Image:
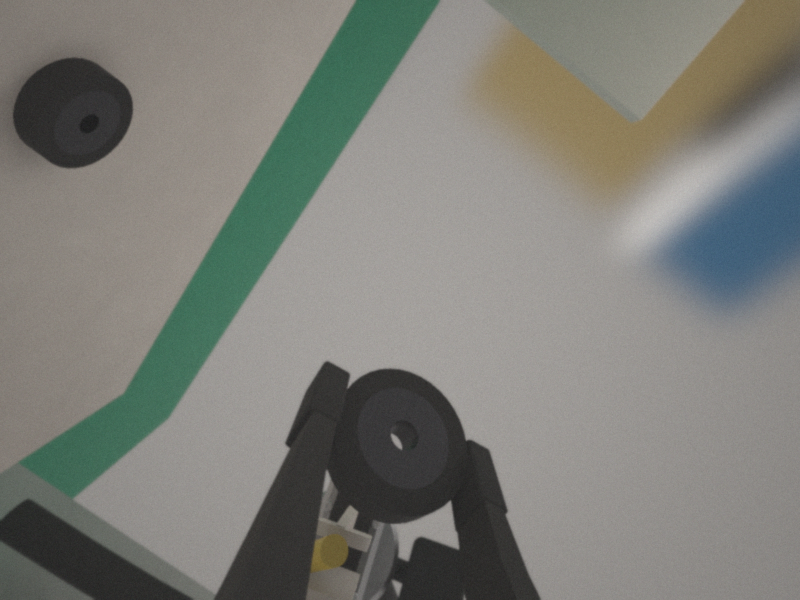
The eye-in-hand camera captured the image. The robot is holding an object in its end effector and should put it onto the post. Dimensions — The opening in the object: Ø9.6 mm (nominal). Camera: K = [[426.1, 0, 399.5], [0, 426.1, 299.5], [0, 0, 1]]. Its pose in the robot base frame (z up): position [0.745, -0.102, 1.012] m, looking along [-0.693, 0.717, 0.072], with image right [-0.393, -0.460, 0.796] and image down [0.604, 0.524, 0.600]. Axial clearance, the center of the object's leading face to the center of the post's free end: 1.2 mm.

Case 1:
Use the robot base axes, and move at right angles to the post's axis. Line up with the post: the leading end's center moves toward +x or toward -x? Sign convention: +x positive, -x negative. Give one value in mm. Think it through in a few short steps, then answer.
Move toward the bottom of the picture ≈ 19.3 mm, along [0.58, 0.00, 0.81]
Move away from the viewer ≈ -28.2 mm, along [-0.81, 0.00, 0.58]
x: 19.3 × 0.58 + -28.2 × -0.81 = 34.0 mm
Answer: 34.0
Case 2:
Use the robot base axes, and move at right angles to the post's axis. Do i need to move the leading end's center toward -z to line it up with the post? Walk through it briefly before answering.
Move toward the bottom of the picture ≈ 19.3 mm, along [0.58, 0.00, 0.81]
Move away from the viewer ≈ -28.2 mm, along [-0.81, 0.00, 0.58]
z: 19.3 × 0.81 + -28.2 × 0.58 = -0.7 mm
Answer: yes
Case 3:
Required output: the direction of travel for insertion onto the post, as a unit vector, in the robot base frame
[0.00, 1.00, 0.00]
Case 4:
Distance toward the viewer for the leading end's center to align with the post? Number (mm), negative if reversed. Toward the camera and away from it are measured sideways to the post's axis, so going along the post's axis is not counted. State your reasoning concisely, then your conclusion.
Leading end at (389, 447), post at (334, 550)
Gap along the axis ≈ 1.2 mm
Pushed straight on, it lands at (387, 448)
Its miss has a component of 86.4 px away from the viewer
Scale that way ≈ 3.06 px/mm
Offset = 86.4 / 3.06 = 28.2 mm
Answer: 28.2
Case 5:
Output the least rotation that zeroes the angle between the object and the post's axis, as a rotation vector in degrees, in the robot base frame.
[-2, 0, 2]
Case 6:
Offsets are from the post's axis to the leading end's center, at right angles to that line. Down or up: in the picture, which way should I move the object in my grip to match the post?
down
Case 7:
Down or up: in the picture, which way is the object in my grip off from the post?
up
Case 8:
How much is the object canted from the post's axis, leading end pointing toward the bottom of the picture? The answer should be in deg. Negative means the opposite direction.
3
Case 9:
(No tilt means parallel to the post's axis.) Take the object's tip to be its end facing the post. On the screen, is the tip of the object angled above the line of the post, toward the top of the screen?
No
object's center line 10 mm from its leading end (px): (402, 436)
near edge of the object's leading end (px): (327, 474)
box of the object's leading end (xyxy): [321, 383, 448, 524]
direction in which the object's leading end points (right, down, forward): [-0.44, 0.57, 0.70]
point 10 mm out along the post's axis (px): (347, 546)
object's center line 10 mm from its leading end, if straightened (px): (403, 438)
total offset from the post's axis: 34.2 mm
